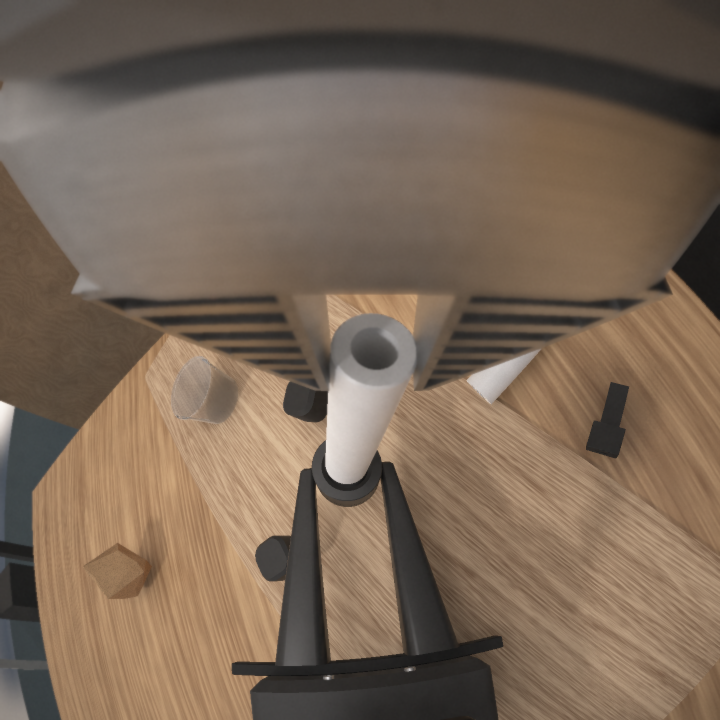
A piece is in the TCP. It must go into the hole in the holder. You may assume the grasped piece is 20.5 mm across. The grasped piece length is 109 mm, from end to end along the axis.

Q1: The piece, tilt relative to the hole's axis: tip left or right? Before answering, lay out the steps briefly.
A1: Tip at (346, 463)
50 mm back along its center line: (354, 430)
If it were straight, that would be at (344, 431)
The difference has a component of 10.4 px right
At about 2.75 px/mm, that's 10.4 / 2.75 = 3.8 mm
Its tail end leans asin(3.8 / 50) = 4° that way, so its tip points left
Final answer: Left
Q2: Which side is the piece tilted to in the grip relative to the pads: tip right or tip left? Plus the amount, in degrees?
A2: Left, 6 degrees
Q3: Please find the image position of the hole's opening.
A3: (346, 466)
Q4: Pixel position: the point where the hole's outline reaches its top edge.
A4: (347, 445)
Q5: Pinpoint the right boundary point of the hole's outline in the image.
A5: (368, 466)
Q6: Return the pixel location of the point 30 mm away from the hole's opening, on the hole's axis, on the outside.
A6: (345, 450)
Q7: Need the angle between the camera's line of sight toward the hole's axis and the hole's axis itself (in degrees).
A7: 13 degrees
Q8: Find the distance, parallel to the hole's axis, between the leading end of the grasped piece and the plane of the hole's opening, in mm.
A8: Unclear from nearly end-on: roughly 0 to 8 mm. A side view would help.
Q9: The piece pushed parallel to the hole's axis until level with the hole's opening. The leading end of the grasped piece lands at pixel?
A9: (346, 465)
